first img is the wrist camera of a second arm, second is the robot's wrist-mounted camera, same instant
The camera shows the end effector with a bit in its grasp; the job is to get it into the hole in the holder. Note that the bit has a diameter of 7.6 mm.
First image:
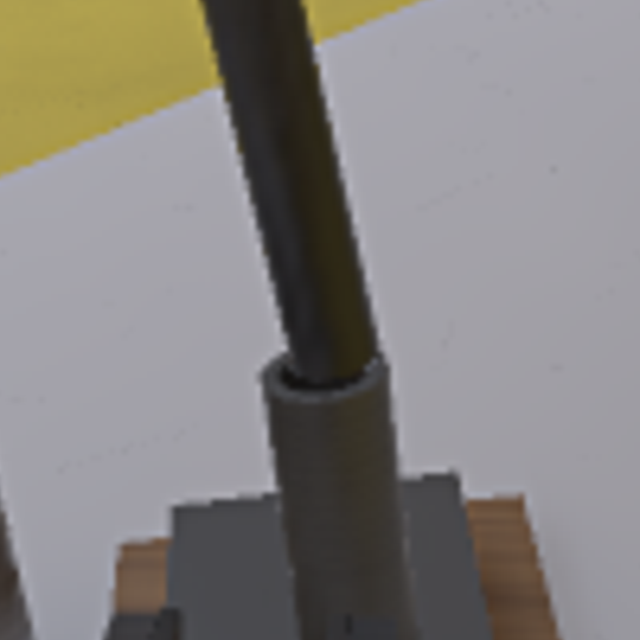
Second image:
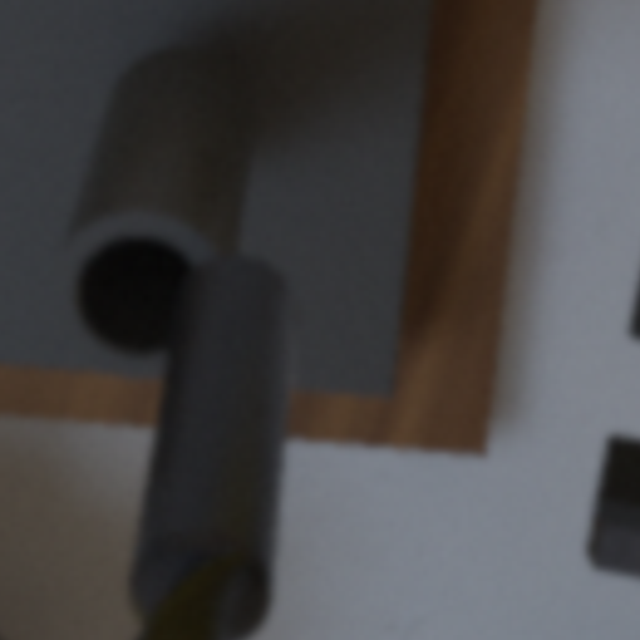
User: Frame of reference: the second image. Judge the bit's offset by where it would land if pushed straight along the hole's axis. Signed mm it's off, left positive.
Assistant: -6.0 mm
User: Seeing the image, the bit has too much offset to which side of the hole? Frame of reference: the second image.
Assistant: The right
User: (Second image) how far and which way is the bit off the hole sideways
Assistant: 6.0 mm right
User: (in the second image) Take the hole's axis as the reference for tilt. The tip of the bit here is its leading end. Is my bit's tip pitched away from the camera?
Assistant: No.
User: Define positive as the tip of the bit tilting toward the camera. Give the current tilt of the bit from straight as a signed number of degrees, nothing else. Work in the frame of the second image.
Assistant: 5
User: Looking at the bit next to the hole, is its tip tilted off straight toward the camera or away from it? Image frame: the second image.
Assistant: Its tip is tilted off toward the camera.
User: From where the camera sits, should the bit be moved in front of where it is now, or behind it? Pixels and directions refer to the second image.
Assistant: behind
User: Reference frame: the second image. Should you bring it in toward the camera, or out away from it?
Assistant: Out away from it
